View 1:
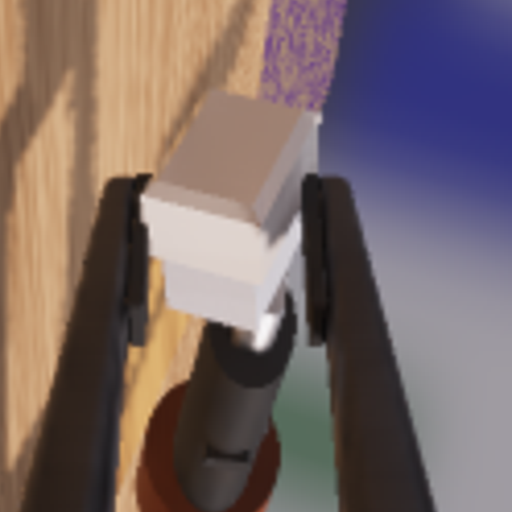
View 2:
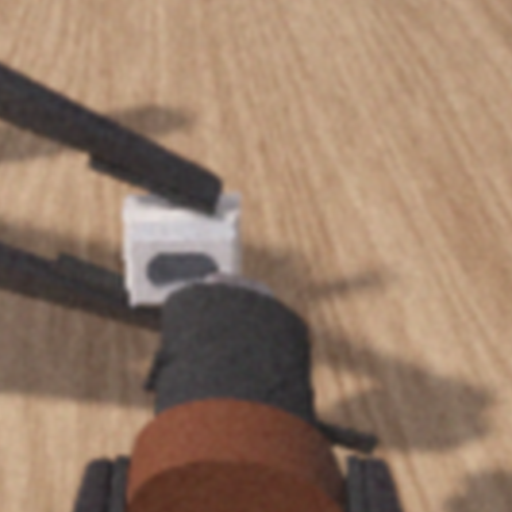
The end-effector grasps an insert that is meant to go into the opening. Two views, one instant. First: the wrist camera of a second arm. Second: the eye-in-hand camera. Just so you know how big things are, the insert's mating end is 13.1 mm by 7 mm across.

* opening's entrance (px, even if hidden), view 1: (236, 272)
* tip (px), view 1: (263, 283)
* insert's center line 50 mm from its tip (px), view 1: (210, 456)
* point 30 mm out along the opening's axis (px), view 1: (240, 403)
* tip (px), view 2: (236, 292)
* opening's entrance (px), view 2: (182, 271)
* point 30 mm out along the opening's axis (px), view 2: (178, 334)
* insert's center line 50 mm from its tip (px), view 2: (237, 480)
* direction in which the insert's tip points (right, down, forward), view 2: [-0.01, -0.64, 0.77]
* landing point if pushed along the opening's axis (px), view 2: (235, 269)
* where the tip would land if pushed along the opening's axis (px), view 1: (263, 225)

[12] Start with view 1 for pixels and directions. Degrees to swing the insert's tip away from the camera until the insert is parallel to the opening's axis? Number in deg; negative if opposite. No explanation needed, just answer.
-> 3

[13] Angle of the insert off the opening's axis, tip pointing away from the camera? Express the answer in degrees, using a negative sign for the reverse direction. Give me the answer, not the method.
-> -3

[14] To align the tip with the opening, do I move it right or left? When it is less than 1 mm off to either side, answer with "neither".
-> left

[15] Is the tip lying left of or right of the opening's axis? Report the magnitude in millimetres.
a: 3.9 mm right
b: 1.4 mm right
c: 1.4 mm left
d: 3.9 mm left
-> a

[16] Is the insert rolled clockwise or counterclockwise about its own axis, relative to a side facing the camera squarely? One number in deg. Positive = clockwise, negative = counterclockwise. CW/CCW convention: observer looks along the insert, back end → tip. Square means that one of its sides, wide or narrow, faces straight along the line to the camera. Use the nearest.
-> 12

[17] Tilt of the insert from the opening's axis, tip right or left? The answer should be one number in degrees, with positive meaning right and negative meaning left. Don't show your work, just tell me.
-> 11

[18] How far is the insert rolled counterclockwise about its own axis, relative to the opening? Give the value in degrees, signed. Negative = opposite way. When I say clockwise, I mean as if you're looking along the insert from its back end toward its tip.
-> -19

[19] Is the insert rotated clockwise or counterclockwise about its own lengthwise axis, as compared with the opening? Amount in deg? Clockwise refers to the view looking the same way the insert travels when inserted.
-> clockwise, 19°

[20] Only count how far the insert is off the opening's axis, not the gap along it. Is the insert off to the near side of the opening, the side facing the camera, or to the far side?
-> far

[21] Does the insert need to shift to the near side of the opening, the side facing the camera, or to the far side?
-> near

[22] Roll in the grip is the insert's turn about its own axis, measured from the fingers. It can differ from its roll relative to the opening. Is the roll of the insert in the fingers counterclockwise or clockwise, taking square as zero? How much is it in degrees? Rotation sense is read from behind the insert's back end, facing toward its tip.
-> clockwise, 19°
